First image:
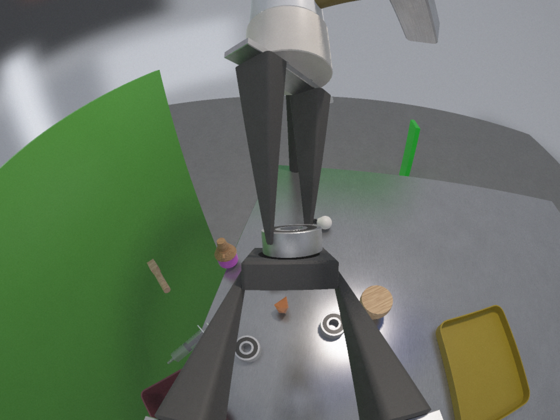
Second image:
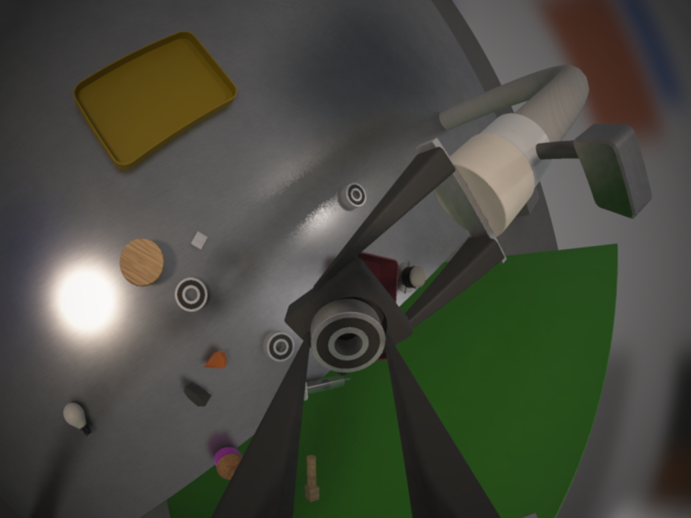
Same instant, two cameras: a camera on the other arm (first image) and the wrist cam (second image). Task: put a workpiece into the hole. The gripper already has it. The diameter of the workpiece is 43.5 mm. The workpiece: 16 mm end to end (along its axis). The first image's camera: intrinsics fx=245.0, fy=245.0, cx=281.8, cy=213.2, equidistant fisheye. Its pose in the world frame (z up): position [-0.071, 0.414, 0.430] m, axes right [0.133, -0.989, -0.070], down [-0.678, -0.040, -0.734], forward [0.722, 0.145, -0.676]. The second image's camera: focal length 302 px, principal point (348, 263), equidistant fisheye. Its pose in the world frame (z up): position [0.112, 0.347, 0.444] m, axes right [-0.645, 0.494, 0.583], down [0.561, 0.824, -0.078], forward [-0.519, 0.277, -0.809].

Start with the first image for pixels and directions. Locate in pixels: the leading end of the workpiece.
(292, 250)
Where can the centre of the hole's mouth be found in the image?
(288, 253)
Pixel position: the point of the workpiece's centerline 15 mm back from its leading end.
(291, 229)
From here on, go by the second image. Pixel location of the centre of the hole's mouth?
(352, 327)
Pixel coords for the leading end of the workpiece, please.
(345, 329)
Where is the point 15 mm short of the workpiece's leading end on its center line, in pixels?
(348, 343)
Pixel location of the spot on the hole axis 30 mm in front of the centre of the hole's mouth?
(354, 357)
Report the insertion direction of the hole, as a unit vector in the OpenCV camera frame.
[-0.02, -0.36, 0.93]
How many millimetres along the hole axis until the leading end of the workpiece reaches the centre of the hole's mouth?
2.2 mm
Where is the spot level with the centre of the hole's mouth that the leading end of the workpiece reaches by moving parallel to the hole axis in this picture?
(345, 327)
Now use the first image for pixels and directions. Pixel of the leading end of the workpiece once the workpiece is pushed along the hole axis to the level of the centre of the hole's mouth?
(292, 253)
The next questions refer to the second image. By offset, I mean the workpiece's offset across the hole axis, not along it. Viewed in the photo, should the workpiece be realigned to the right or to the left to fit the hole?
Right
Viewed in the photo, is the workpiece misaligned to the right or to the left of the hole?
Left
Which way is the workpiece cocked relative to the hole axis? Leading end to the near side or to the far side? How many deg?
far side, 0.1 deg
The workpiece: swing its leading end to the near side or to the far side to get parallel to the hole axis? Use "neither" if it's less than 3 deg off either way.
neither
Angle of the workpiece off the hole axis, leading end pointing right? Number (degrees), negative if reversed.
-5.0
